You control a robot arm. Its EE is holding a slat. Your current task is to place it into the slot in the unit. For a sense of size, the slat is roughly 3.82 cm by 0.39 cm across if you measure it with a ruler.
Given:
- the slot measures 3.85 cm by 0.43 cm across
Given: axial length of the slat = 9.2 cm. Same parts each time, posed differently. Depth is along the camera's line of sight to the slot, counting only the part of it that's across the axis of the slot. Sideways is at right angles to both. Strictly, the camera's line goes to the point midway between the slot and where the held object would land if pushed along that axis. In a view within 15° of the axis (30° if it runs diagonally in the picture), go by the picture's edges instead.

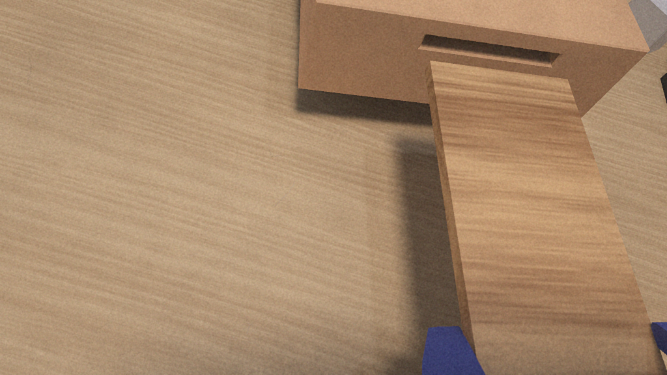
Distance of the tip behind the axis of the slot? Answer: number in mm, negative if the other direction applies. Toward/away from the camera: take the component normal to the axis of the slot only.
0
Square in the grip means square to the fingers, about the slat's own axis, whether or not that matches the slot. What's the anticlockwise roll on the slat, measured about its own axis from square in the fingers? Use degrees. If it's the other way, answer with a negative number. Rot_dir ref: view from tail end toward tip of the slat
-12.2
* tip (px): (496, 74)
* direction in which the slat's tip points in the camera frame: [-0.02, -0.87, 0.50]

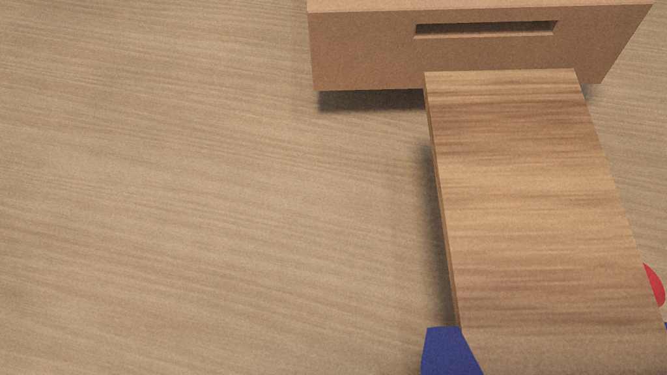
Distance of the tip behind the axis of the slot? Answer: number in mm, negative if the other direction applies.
0
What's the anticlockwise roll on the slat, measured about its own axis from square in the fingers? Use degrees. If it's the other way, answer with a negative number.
0.0
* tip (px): (496, 74)
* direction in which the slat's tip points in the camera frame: [-0.02, -0.87, 0.50]

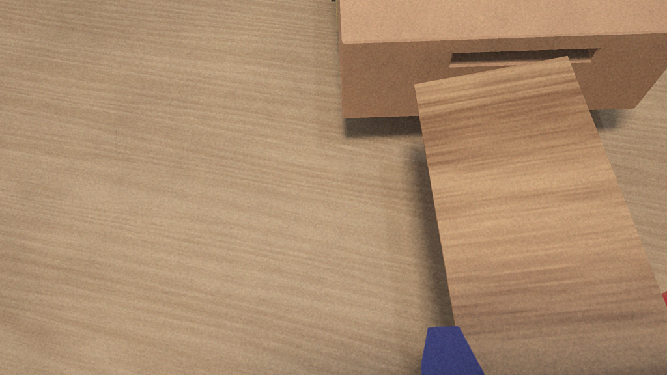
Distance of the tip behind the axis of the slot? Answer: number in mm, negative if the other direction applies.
-7
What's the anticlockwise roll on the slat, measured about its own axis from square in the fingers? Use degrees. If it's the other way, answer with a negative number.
11.7
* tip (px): (488, 75)
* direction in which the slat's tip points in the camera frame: [-0.05, -0.86, 0.50]

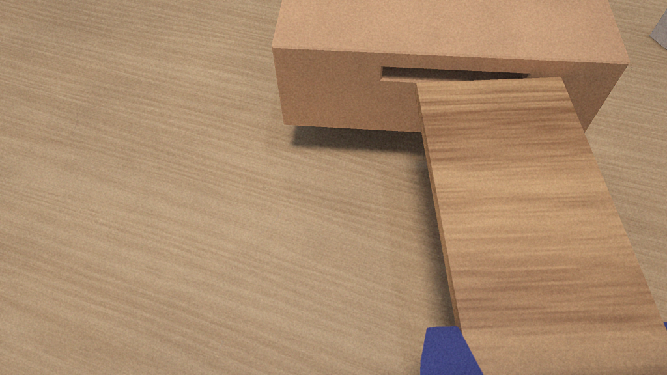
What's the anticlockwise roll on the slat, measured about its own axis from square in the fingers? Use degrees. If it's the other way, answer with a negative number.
-0.2
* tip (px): (486, 84)
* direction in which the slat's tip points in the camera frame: [-0.04, -0.83, 0.55]

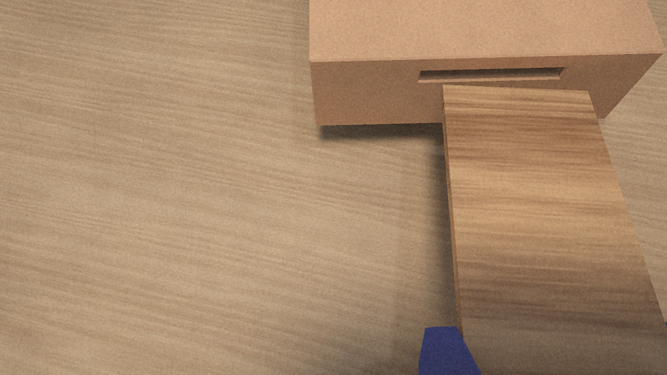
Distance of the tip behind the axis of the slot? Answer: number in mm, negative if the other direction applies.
4
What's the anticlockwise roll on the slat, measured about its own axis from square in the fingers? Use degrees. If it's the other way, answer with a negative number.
-0.5
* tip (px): (512, 92)
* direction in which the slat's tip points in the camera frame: [0.08, -0.81, 0.58]

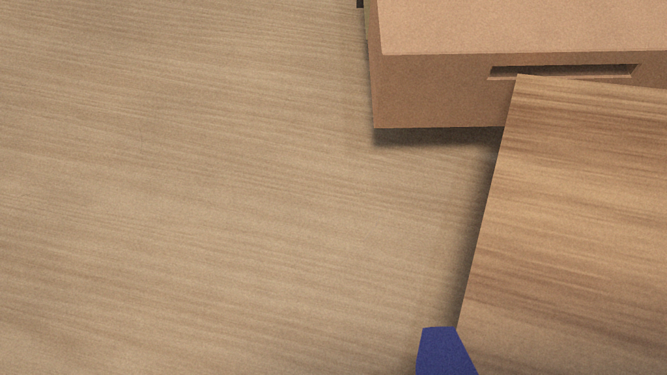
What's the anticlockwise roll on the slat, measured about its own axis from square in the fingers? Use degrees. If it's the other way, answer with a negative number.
10.4
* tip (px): (595, 87)
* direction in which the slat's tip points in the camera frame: [0.35, -0.81, 0.47]

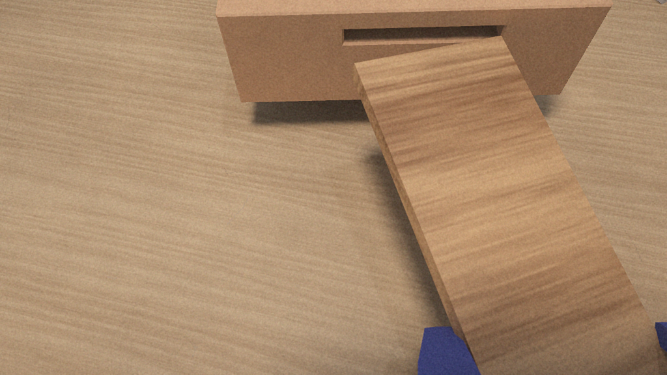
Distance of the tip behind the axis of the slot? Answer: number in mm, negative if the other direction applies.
-2
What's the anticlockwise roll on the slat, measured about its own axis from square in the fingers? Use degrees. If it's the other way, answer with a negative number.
-11.7
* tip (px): (428, 53)
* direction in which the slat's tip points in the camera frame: [-0.32, -0.90, 0.29]

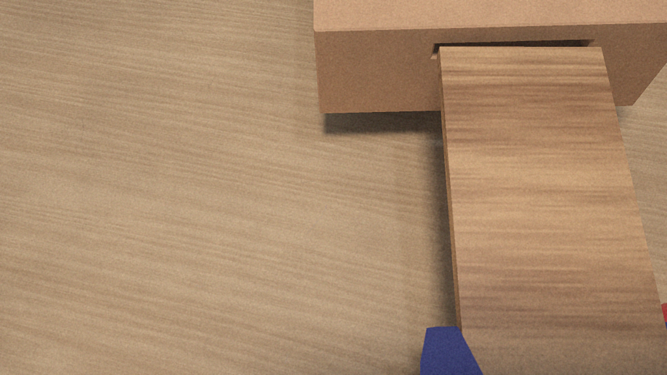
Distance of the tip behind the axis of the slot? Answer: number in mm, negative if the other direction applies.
-2
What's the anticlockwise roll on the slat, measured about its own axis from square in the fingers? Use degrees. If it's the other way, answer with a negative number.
0.1
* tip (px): (517, 51)
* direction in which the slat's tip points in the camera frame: [0.02, -0.93, 0.37]
